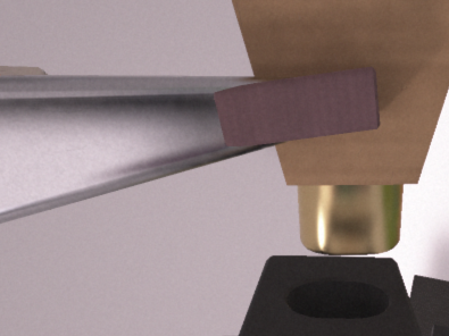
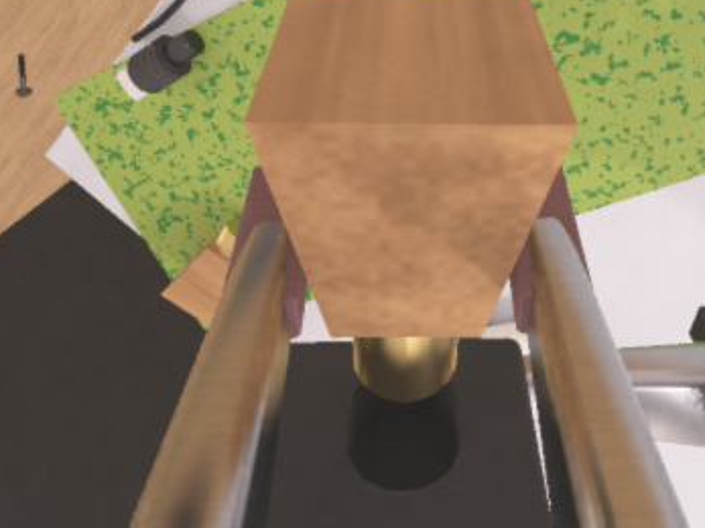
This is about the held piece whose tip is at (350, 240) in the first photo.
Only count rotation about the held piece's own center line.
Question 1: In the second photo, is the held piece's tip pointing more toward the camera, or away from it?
Away
